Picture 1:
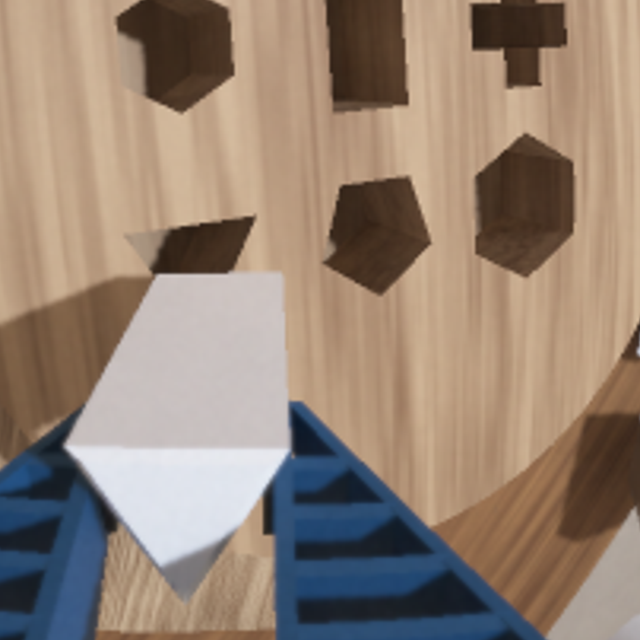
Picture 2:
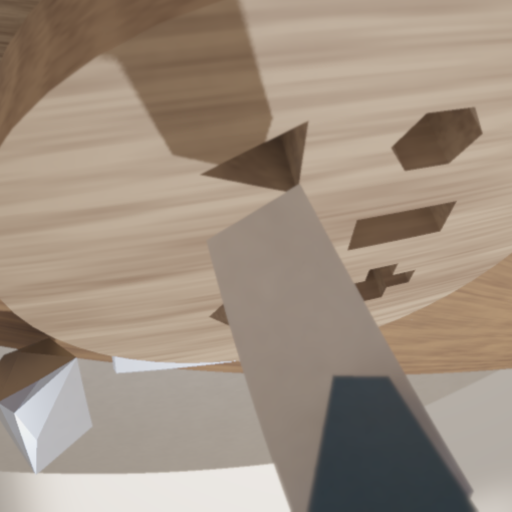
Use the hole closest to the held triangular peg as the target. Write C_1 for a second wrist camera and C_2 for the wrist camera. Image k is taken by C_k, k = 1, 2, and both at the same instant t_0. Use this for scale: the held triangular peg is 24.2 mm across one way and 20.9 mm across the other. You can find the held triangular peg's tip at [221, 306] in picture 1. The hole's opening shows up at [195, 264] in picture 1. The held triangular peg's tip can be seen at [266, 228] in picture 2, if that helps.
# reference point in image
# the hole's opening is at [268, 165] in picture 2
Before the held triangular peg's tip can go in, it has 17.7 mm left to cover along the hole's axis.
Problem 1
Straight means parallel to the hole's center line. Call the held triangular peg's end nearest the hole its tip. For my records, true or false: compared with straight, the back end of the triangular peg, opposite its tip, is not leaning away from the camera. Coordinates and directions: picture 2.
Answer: True

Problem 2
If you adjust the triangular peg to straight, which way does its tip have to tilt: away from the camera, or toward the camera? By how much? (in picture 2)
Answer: Toward the camera, 20 degrees

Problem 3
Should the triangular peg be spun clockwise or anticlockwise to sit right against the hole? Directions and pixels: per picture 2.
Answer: anticlockwise

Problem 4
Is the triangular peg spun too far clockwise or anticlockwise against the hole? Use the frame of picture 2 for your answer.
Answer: clockwise

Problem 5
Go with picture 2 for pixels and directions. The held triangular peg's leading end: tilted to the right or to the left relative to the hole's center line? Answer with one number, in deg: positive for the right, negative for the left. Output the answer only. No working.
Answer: -5

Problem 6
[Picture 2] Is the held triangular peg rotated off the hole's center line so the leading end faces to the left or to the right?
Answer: left

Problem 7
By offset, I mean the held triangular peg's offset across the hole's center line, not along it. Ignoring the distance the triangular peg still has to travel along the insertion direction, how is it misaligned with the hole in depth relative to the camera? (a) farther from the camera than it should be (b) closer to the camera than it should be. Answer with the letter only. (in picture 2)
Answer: b

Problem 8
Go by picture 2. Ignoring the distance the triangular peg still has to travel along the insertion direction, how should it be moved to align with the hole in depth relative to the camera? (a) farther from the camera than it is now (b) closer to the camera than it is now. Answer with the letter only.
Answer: a
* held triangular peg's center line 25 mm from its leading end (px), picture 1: [212, 349]
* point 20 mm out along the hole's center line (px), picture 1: [223, 287]
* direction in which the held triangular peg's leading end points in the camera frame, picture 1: [0.02, -0.15, 0.99]
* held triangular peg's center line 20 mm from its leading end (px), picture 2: [291, 288]
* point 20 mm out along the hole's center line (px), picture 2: [287, 234]
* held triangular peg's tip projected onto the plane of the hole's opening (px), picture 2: [251, 167]
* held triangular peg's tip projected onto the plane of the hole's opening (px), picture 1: [196, 283]

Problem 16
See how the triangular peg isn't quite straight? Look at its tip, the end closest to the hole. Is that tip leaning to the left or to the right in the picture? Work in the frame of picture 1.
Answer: Right

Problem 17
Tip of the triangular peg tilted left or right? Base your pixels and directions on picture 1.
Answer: Right
